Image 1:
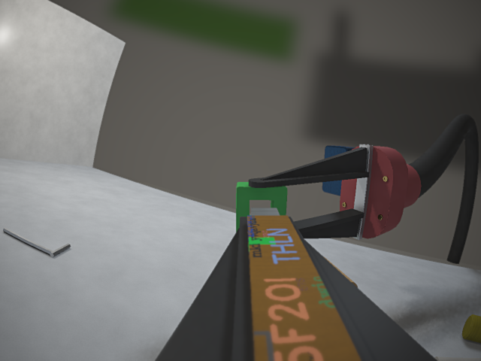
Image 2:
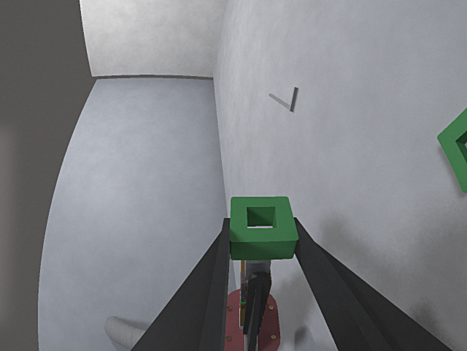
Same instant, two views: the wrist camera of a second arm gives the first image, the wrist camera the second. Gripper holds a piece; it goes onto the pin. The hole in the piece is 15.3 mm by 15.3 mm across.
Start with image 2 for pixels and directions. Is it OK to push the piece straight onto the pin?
Yes. It's lined up and straight, so slide it straight on.
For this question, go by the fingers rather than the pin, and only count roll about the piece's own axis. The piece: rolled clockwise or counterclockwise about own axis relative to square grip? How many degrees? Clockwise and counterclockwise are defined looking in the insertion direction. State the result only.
0°
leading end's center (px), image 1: (261, 211)
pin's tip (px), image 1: (263, 219)
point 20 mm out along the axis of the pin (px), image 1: (260, 209)
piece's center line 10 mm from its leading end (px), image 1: (260, 207)
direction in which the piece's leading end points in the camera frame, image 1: [-0.01, 0.19, -0.98]
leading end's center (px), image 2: (260, 236)
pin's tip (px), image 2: (257, 253)
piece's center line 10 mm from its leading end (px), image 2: (261, 223)
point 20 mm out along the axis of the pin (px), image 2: (260, 230)
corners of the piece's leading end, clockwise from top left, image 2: (231, 216), (284, 215), (293, 259), (230, 260)
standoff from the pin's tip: 15 mm
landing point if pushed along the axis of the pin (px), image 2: (258, 253)
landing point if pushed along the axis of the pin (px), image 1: (263, 220)
